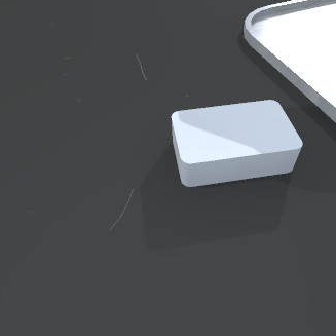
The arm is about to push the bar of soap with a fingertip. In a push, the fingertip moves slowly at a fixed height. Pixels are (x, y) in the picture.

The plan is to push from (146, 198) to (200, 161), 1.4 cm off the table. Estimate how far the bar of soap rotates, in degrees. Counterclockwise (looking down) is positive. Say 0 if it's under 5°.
0
